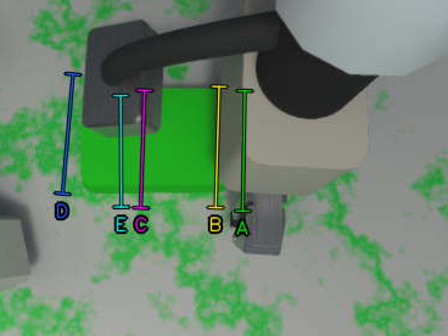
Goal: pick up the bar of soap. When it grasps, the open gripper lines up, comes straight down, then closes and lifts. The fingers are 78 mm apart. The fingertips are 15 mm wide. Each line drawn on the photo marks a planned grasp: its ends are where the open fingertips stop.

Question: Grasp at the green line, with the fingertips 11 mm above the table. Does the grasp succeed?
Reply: No
